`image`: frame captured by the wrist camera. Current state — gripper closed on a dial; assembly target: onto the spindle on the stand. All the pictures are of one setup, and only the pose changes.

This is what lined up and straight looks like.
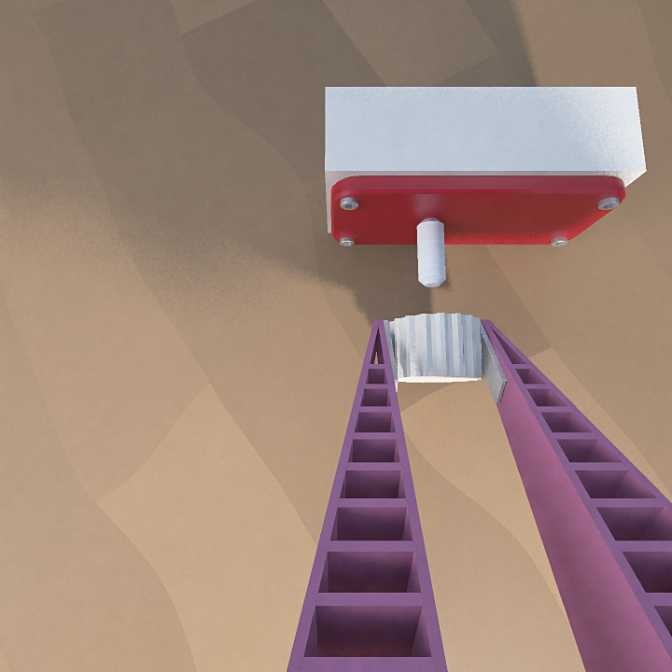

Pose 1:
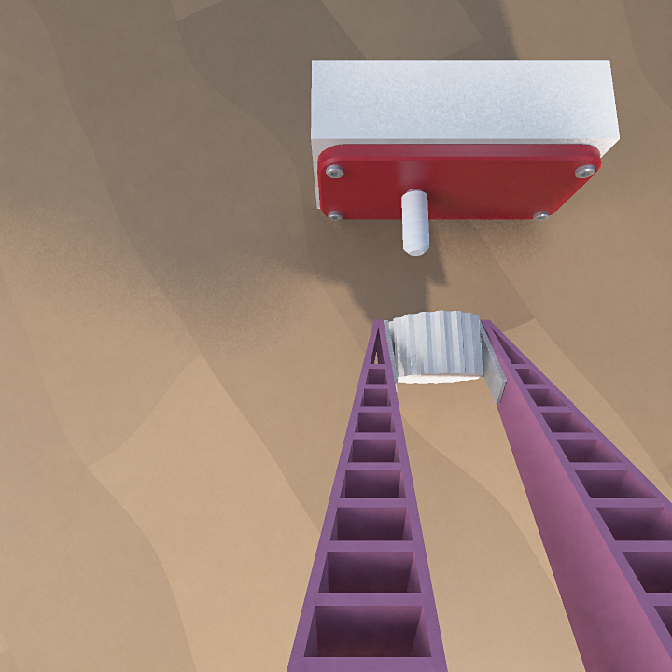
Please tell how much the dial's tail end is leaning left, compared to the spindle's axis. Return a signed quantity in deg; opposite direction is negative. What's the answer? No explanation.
-1.2
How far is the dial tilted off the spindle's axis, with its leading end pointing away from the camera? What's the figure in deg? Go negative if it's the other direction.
0.6
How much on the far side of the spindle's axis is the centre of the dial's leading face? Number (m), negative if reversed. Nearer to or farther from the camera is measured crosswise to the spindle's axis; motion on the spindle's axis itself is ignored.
-0.0011
